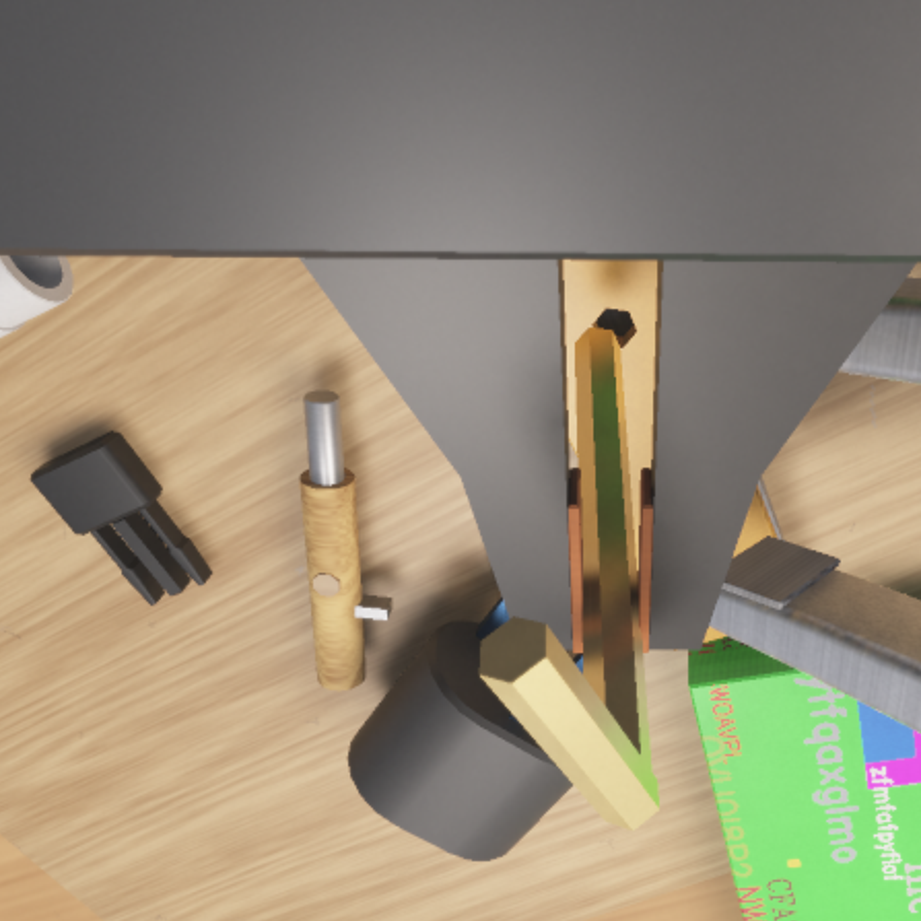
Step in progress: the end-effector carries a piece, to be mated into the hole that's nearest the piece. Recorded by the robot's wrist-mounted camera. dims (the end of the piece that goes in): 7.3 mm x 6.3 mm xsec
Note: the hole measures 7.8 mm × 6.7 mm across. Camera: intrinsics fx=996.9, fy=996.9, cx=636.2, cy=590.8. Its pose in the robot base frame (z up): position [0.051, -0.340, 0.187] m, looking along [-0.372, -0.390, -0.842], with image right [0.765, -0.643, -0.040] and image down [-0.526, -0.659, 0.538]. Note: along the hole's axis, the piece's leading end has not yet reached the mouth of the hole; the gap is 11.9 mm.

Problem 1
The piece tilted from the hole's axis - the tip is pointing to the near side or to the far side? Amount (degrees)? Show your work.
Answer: If it were straight, the piece would be seen about 25° from end-on
It's seen about 37° from end-on
Its back end leans 37 - 25 = 12° to the far side, so its tip points to the near side
So: 12° to the near side
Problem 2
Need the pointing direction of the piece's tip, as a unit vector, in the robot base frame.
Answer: [0.13, 0.30, -0.95]
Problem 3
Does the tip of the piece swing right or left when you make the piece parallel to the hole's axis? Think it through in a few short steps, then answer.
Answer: Tip at [597, 343]
50 mm back along its center line: [609, 588]
If it were straight, that would be at [586, 529]
The difference has a component of 26.0 px right
At about 8.21 px/mm, that's 26.0 / 8.21 = 3.2 mm
Its back end leans asin(3.2 / 50) = 4° that way, so its tip points left
So: right
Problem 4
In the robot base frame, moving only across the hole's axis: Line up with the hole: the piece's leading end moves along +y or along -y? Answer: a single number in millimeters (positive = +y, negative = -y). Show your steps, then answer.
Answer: Move right ≈ 2.7 mm, along [0.73, -0.69, -0.05]
Move to the far side ≈ 2.6 mm, along [-0.69, -0.72, -0.11]
y: 2.7 × -0.69 + 2.6 × -0.72 = -3.7 mm
So: -3.7
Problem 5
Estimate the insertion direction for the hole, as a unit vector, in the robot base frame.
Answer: [0.04, 0.12, -0.99]
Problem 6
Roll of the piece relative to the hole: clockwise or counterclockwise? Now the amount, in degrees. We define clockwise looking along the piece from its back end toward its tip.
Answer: 2° clockwise
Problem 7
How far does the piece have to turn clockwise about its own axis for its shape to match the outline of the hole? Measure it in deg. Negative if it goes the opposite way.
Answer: -2
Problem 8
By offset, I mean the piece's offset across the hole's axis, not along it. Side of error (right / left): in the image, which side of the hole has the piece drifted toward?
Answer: Left
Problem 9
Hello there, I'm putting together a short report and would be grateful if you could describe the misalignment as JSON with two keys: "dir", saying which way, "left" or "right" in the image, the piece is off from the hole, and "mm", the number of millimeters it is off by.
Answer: {"dir": "left", "mm": 2.7}
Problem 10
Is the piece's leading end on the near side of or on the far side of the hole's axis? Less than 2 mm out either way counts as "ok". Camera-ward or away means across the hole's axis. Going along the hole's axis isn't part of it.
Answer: near side
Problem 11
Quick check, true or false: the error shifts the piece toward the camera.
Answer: True
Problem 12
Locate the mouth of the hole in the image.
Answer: [614, 328]
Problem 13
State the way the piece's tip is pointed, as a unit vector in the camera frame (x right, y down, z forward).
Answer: [-0.06, -0.77, 0.63]
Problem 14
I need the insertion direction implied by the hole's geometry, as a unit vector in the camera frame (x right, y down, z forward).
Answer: [0.00, -0.63, 0.78]
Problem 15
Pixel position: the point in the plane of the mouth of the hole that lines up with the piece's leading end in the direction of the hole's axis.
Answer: [599, 312]
